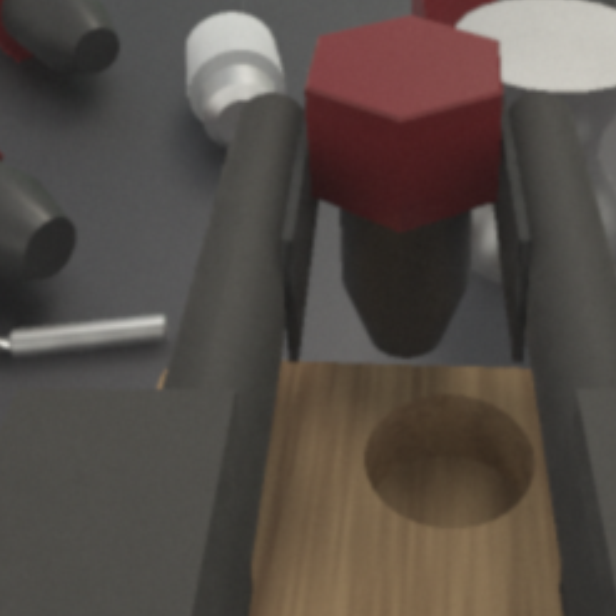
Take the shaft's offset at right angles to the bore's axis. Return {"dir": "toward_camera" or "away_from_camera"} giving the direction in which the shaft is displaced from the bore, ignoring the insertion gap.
{"dir": "away_from_camera"}
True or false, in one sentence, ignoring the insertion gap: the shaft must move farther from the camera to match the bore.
False, it must not move farther from the camera.
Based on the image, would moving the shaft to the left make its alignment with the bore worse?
Yes
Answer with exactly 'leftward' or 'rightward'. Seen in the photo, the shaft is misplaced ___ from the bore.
leftward
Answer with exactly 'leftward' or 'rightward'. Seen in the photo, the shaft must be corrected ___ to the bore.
rightward
